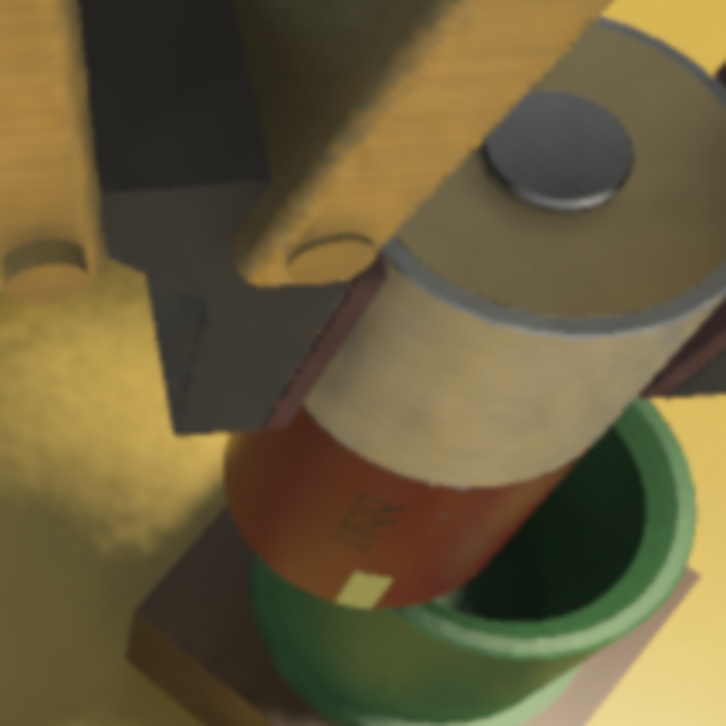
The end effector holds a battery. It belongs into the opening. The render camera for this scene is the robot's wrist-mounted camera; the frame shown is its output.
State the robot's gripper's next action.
Tilt the battery's tail end 3° left and 4° down in the image, pivoting on its leading end. Move the battery 14.0 mm right. Then push it straight in.
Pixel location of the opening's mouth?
(505, 483)
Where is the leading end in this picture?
(361, 480)
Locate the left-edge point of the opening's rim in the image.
(362, 490)
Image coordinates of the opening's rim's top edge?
(480, 359)
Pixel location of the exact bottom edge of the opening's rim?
(531, 617)
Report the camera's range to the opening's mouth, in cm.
14.9 cm
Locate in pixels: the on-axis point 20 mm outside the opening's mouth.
(575, 401)
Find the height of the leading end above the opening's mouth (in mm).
3.7 mm
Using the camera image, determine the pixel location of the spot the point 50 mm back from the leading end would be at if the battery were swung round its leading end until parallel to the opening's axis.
(520, 205)
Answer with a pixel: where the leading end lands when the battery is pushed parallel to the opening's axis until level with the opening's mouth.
(354, 493)
